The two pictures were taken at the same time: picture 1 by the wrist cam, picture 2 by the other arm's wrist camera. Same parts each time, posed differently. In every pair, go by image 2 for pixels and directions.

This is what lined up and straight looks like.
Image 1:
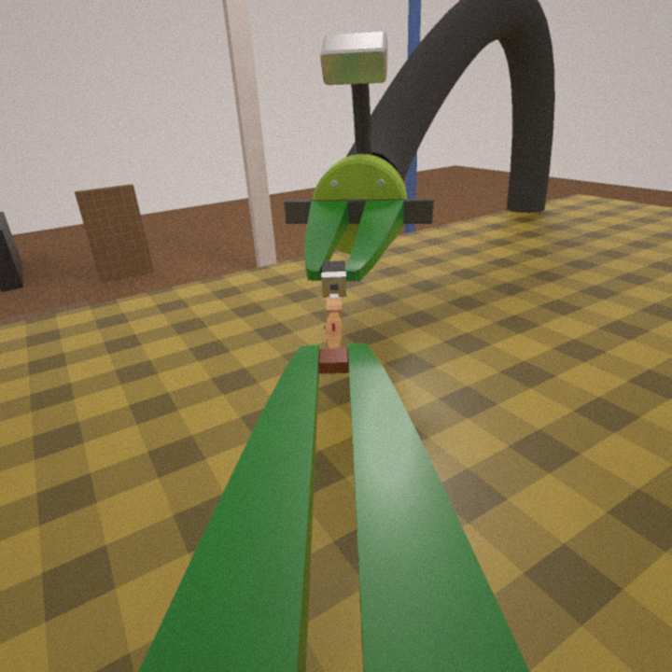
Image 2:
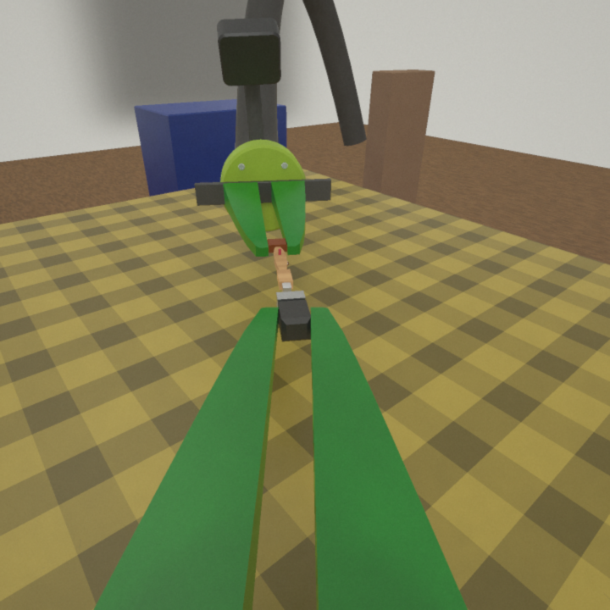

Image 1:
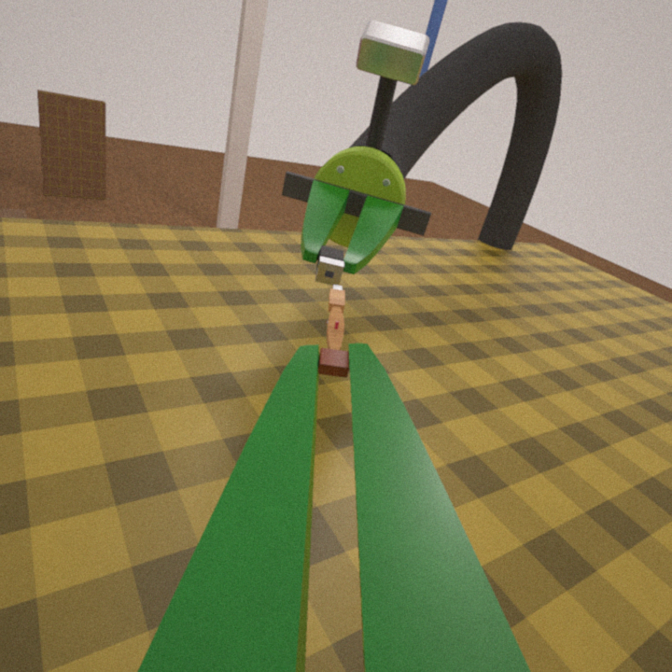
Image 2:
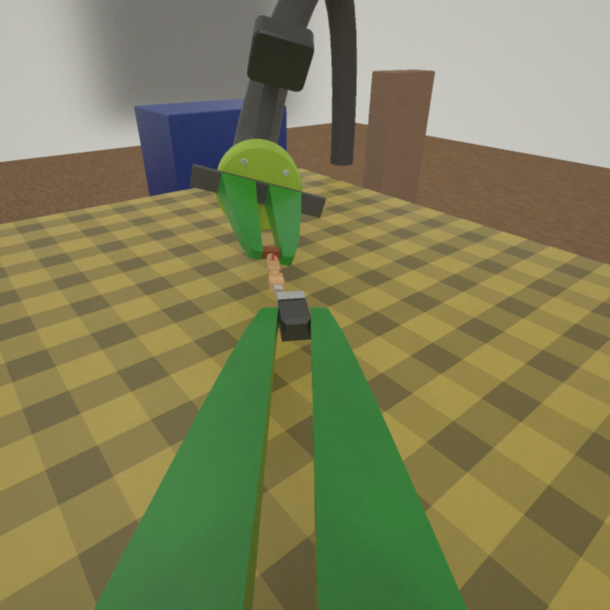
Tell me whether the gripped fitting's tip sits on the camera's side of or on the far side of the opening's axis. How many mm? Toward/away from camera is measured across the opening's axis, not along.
0.0 mm
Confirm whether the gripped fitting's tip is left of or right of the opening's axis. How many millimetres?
4.2 mm left
